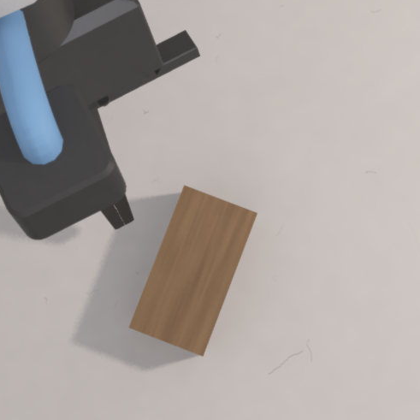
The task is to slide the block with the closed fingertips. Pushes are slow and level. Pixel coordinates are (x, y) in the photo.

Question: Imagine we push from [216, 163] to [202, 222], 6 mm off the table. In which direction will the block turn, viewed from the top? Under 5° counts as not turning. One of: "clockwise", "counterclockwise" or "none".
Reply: none

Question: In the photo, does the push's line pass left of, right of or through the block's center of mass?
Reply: Through it

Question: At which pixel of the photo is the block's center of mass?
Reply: [193, 271]
